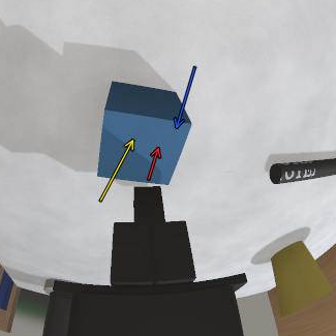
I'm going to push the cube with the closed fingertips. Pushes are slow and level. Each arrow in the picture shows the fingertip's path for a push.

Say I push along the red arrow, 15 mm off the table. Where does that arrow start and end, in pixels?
From [148, 179] to [158, 148]

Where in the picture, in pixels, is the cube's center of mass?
[139, 131]

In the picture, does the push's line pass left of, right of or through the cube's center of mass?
Right of it

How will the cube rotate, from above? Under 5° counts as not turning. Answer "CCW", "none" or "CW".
CCW
